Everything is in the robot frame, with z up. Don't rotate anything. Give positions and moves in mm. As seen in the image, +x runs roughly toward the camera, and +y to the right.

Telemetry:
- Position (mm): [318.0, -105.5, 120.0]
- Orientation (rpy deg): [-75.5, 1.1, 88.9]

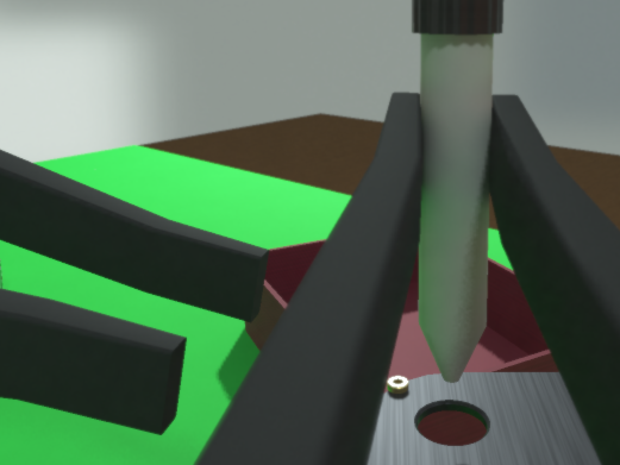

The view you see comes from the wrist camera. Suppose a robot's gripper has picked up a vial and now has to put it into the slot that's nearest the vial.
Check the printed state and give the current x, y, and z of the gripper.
[318.0, -105.5, 120.0]
